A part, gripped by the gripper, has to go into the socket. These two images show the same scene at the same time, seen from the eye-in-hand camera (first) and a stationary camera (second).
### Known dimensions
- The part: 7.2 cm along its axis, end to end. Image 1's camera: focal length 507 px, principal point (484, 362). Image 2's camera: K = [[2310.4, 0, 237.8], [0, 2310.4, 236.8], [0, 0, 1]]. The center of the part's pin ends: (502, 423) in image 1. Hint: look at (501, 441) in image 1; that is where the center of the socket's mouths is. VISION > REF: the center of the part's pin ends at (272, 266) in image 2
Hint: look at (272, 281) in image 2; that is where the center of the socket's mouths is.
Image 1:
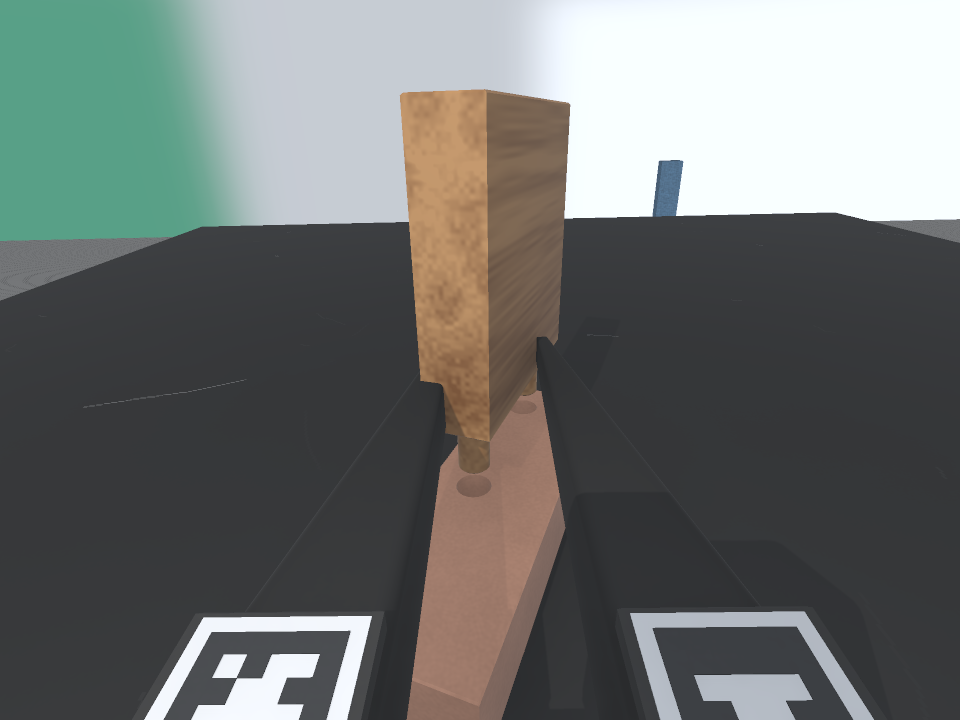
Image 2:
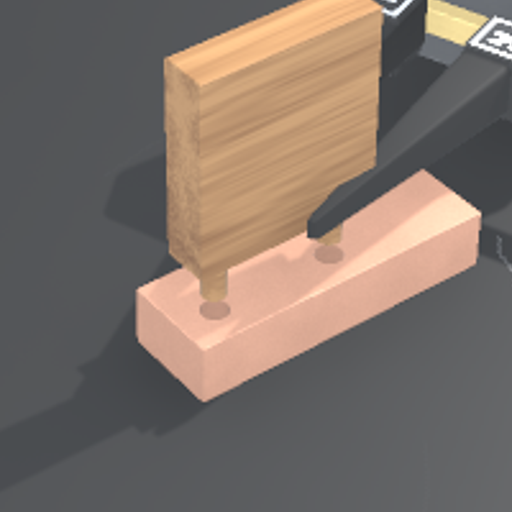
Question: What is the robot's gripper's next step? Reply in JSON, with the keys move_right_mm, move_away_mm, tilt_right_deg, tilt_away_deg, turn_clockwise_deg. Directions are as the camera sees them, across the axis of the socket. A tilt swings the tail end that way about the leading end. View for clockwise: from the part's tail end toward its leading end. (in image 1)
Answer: {"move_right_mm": -0.3, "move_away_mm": -0.2, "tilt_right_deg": 0, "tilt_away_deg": 0, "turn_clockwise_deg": 0}
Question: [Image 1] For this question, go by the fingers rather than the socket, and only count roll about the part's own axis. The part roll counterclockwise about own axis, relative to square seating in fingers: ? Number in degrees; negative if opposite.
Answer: -20.5
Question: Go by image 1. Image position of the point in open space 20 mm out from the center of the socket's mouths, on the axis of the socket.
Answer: (500, 371)
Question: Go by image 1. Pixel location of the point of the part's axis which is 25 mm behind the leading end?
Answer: (502, 330)
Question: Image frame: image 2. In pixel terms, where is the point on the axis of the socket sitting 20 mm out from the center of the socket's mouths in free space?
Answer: (274, 221)
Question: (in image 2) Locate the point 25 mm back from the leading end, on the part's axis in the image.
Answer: (273, 189)
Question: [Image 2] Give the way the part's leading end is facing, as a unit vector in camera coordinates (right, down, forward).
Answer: [0.00, 0.77, 0.64]
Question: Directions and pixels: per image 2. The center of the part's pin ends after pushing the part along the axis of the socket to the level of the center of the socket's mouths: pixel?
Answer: (271, 281)
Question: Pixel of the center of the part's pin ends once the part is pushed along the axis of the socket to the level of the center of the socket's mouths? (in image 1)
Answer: (502, 441)
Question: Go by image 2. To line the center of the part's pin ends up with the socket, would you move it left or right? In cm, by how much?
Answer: 0.03 cm right
